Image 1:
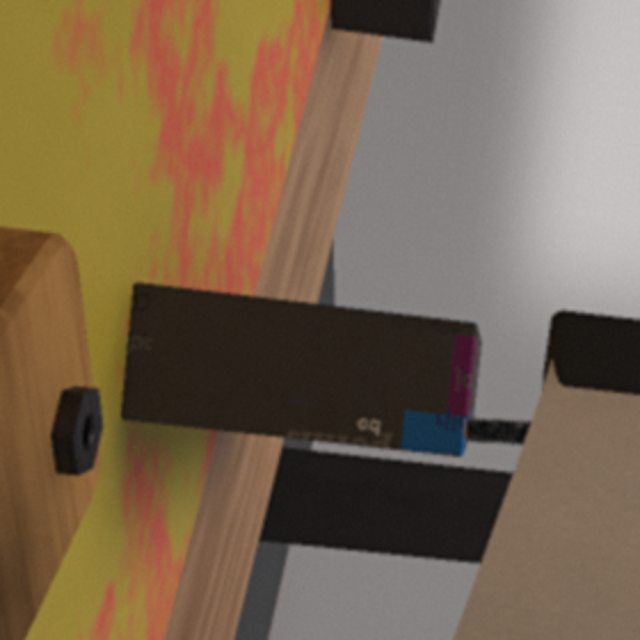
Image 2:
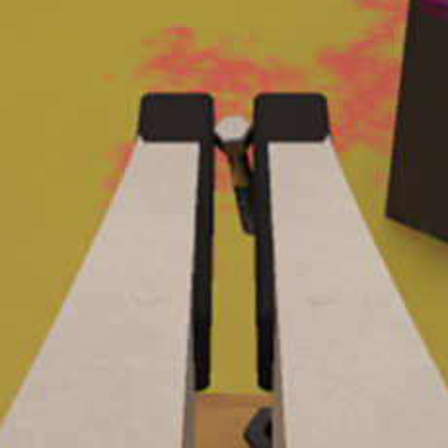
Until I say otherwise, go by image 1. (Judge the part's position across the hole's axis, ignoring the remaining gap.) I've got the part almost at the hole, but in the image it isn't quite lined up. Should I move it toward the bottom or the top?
bottom
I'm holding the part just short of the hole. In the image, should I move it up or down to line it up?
down
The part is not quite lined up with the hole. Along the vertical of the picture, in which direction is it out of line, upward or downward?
Upward
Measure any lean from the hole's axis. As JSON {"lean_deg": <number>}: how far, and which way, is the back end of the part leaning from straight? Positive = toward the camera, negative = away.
{"lean_deg": 10}
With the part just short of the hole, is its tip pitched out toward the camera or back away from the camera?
Back away from the camera
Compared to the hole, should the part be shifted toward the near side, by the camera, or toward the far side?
Toward the far side, 1 mm.
